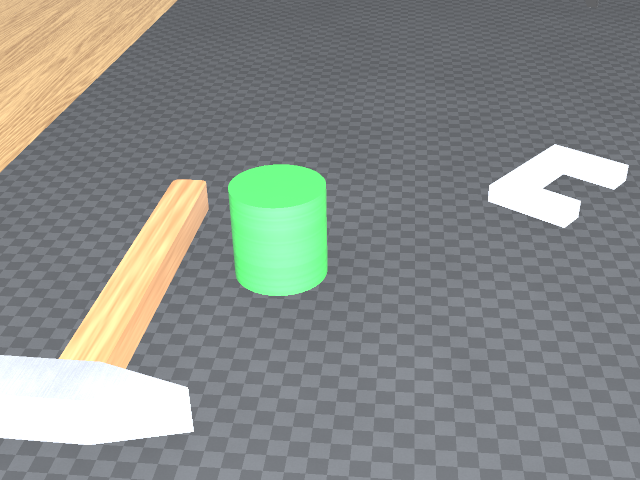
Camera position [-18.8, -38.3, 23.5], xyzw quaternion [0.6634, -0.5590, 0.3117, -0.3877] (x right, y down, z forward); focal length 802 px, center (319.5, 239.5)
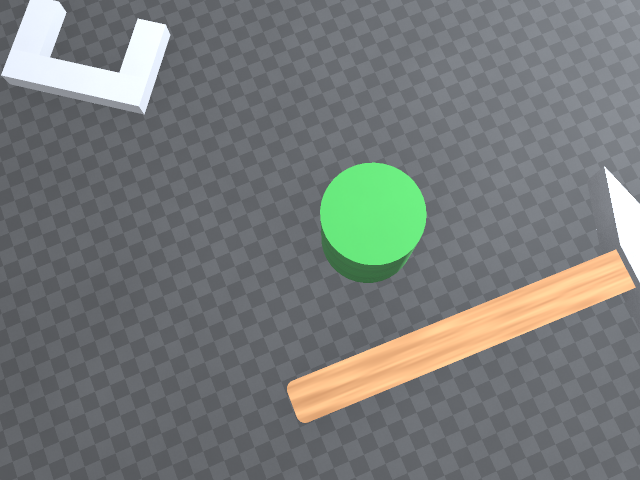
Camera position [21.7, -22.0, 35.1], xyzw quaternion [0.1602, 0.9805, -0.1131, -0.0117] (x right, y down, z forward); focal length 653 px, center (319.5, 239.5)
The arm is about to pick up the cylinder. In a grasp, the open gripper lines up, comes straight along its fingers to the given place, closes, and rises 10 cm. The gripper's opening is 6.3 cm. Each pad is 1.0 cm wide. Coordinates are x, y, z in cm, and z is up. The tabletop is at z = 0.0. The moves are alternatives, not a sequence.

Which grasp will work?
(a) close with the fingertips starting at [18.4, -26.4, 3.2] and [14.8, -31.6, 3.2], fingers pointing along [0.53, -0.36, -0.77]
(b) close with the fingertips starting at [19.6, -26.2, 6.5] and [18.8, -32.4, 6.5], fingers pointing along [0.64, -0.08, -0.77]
(a)

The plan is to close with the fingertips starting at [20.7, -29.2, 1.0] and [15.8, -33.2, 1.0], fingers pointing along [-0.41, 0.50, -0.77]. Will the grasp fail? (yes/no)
yes

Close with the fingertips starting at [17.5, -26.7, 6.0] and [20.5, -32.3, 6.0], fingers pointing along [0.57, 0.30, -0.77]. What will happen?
The fingers miss it, and close on air.

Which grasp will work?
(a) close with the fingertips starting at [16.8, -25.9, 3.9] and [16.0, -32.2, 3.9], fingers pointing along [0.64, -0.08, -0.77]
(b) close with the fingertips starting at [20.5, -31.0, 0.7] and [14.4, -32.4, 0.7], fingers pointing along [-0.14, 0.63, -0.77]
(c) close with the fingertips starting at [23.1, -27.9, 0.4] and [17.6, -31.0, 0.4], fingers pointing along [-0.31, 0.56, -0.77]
(a)
